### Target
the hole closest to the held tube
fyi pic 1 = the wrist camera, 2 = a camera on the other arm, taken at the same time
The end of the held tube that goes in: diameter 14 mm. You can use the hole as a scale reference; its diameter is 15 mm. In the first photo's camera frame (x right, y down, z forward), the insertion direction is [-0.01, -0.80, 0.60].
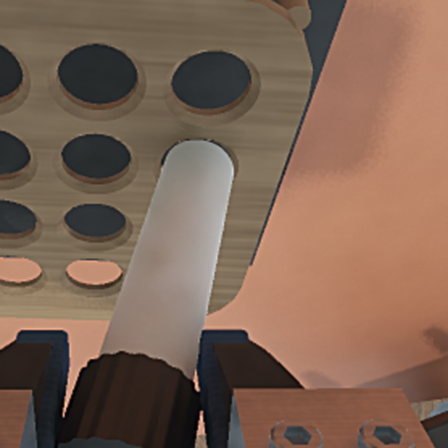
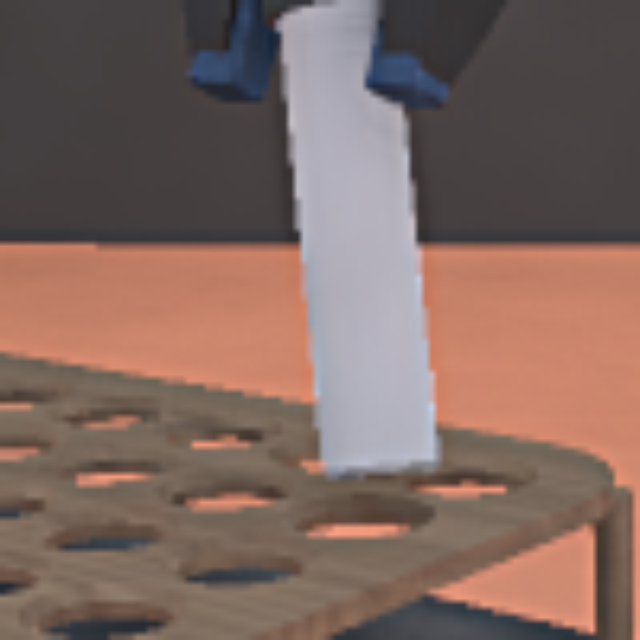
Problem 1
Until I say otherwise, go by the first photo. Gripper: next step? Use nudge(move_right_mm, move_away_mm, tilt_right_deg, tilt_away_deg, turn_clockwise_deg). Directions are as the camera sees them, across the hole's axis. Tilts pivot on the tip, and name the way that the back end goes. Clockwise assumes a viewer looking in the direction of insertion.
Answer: nudge(-0.8, 4.7, 11, 13, 0)
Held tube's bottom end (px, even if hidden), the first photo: (199, 167)
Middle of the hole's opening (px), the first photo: (195, 169)
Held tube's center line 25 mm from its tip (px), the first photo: (178, 247)
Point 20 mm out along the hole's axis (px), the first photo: (202, 245)
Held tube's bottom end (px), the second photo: (381, 474)
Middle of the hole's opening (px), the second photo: (358, 515)
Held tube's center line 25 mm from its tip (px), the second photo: (361, 268)
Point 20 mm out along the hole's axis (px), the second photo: (353, 349)
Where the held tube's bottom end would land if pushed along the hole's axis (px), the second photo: (382, 505)
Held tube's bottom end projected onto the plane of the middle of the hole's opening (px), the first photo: (198, 153)

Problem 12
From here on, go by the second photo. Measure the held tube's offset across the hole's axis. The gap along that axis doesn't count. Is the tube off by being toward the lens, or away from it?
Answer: Away from the lens, 3.8 mm.

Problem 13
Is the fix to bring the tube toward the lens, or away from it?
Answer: Toward the lens, 3.8 mm.
